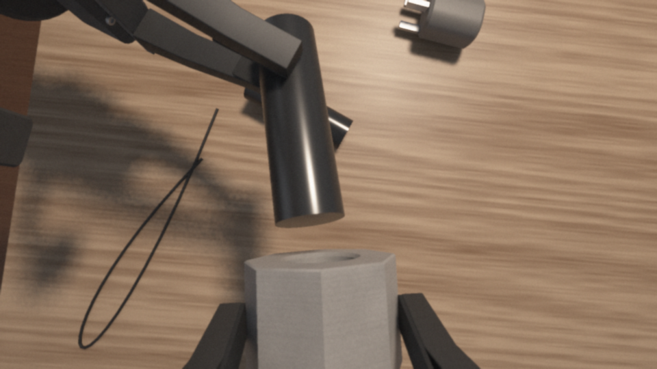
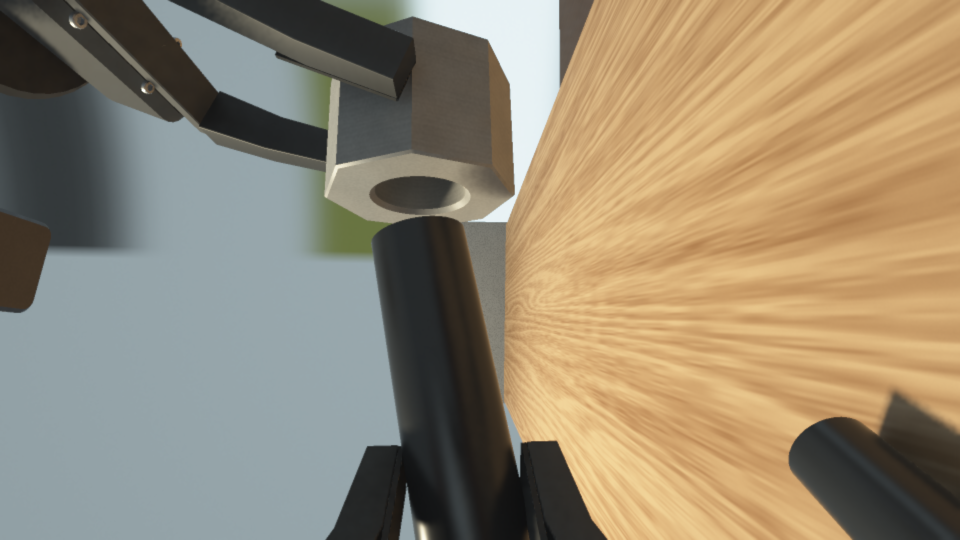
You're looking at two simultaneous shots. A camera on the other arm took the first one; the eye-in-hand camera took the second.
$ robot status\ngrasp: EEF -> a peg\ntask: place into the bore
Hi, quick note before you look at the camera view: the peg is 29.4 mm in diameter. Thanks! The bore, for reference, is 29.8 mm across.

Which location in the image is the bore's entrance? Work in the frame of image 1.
(320,257)
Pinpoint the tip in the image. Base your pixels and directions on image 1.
(310,220)
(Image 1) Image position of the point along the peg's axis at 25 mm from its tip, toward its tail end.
(302,164)
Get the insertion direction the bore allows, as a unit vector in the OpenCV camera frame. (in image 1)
[0.05, 0.99, -0.10]
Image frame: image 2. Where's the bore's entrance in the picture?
(420,197)
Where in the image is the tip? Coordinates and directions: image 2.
(418,237)
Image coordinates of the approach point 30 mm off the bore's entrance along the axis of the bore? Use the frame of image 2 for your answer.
(420,286)
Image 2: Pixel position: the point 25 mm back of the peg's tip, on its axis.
(432,313)
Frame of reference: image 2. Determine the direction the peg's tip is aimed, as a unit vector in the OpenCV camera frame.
[-0.21, -0.92, 0.33]
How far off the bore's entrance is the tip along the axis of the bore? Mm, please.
15.0 mm
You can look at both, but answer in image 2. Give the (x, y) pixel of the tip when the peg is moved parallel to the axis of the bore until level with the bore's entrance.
(418,193)
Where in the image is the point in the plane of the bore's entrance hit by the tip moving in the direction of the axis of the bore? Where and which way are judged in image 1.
(311,257)
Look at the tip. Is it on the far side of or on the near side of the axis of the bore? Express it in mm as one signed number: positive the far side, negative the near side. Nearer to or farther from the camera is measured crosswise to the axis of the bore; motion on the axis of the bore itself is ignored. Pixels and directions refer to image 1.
-0.2
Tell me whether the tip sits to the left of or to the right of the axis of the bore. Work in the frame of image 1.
left
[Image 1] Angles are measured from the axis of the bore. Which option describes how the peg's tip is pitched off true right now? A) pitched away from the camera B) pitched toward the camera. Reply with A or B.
B
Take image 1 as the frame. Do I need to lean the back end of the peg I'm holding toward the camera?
Yes.
